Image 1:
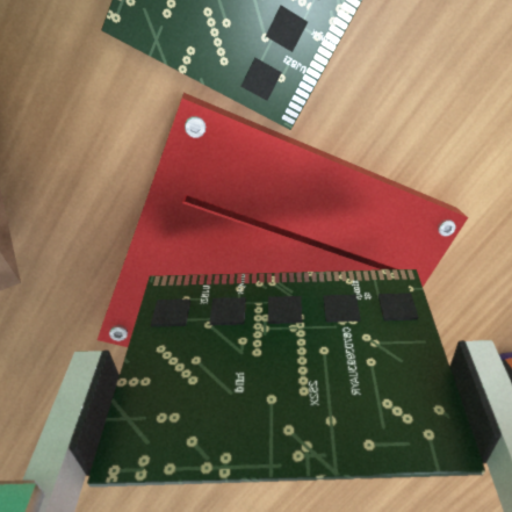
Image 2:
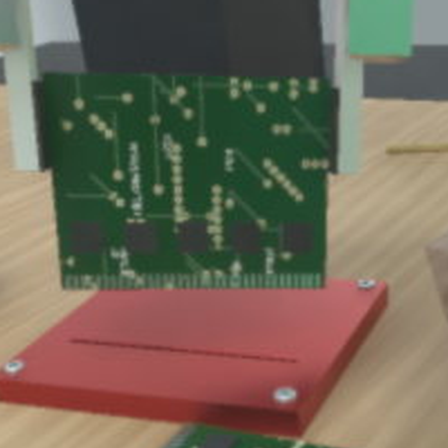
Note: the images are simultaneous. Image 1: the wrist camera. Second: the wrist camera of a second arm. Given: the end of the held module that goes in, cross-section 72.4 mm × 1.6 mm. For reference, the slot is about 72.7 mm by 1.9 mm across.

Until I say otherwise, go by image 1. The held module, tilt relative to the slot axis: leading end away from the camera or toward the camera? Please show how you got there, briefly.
Leading end at (283, 274)
50 mm back along its center line: (287, 458)
If it were straight, that would be at (320, 422)
The difference has a component of 30.5 px away from the camera
At about 3.67 px/mm, that's 30.5 / 3.67 = 8.3 mm
Its tail end leans asin(8.3 / 50) = 10° that way, so its leading end points toward the camera
Answer: Toward
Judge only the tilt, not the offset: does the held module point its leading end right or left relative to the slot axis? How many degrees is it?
Right, 10 deg
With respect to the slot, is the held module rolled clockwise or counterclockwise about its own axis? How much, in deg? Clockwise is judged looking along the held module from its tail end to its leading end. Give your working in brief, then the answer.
Across its leading end, its midline runs from (155, 277) to (410, 270)
Matched to the slot, that would run from (158, 232) to (390, 309)
So it's rolled about 27° counterclockwise
Answer: Counterclockwise, 27 deg
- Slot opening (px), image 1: (300, 239)
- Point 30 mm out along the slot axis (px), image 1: (320, 295)
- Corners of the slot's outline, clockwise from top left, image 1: (190, 197), (397, 270), (394, 274), (188, 203)
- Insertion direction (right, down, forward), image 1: [-0.15, -0.46, 0.88]
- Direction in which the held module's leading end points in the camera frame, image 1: [-0.02, -0.63, 0.78]
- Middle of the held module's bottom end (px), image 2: (195, 288)
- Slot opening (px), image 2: (178, 349)
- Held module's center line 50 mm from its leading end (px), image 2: (189, 92)
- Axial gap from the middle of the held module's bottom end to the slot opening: 17.1 mm
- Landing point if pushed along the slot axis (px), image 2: (205, 344)
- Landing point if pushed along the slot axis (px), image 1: (276, 244)
